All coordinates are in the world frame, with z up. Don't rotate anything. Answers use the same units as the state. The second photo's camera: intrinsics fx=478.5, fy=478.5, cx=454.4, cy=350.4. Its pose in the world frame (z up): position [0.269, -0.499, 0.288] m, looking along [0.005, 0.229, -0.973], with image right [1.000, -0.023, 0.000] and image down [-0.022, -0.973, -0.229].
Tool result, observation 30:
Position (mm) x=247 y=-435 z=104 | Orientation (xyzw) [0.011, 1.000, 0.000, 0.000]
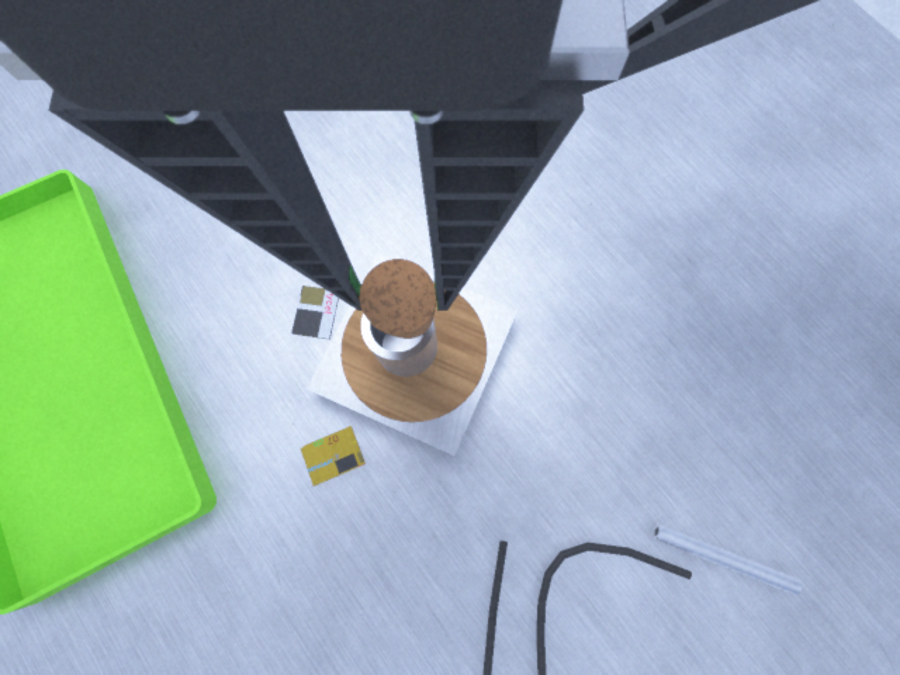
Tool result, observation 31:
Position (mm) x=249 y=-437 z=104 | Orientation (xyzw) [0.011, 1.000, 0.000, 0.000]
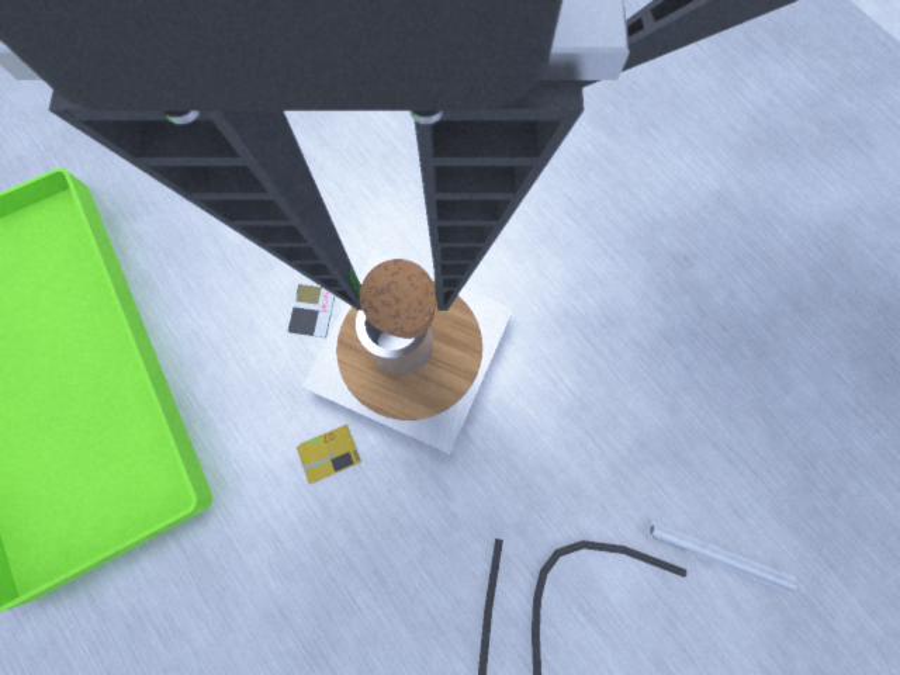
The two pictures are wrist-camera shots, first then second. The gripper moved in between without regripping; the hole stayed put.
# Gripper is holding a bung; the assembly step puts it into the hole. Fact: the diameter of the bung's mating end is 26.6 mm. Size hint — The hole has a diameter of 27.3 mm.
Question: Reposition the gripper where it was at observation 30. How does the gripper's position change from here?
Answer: x=-2 y=2 z=0
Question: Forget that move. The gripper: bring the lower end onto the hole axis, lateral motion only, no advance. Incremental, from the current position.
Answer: x=-9 y=0 z=0
